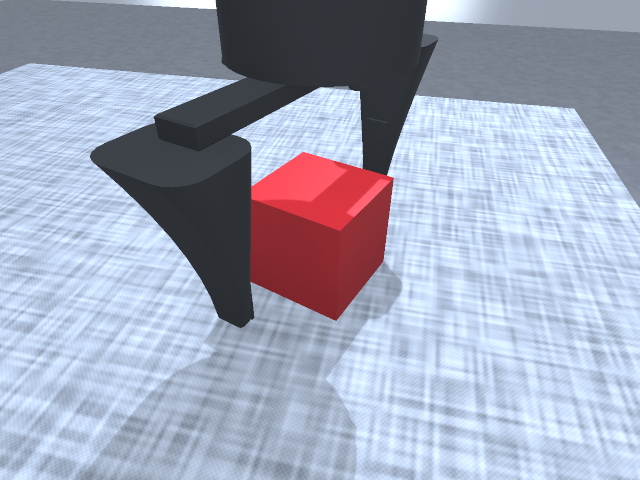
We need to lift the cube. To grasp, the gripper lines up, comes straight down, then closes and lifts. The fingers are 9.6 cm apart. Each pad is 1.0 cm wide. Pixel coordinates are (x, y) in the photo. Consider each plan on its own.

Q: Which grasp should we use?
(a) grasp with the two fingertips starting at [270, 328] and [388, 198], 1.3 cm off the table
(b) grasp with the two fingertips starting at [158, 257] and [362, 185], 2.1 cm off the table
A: (a)

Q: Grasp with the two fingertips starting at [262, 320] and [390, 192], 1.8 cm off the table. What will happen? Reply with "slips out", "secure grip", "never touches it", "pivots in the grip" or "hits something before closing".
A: secure grip

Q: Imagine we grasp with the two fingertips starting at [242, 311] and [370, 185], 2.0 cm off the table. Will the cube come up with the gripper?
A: Yes
